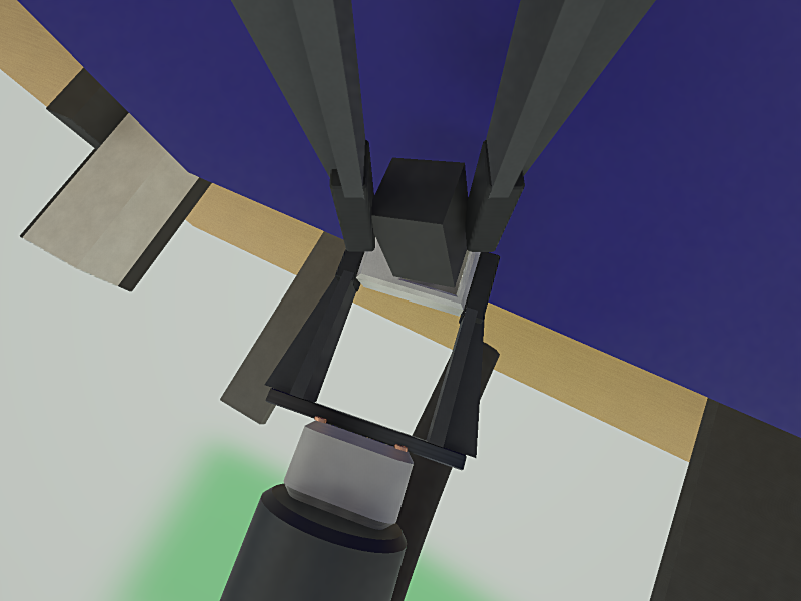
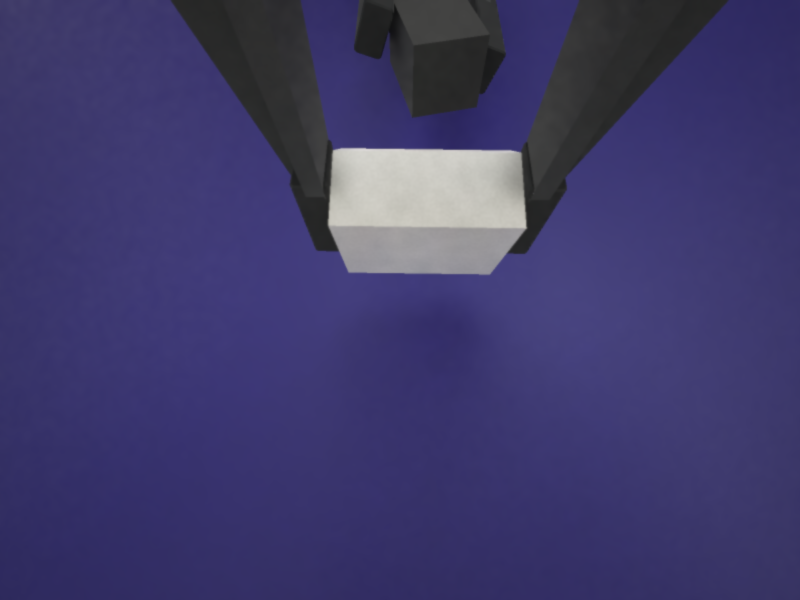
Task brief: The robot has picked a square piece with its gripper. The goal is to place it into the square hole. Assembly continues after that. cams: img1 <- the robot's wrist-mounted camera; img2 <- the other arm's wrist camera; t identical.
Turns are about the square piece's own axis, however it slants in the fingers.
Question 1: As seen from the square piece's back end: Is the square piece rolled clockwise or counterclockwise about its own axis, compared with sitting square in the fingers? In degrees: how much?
Clockwise, 19.4 degrees
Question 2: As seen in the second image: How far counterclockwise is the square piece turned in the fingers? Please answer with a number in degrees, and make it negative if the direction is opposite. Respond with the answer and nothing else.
19.4
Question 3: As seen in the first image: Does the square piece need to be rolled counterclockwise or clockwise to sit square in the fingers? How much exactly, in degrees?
Counterclockwise, 19.4 degrees
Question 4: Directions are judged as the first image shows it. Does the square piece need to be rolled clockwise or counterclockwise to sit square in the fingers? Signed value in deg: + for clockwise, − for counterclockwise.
-19.4
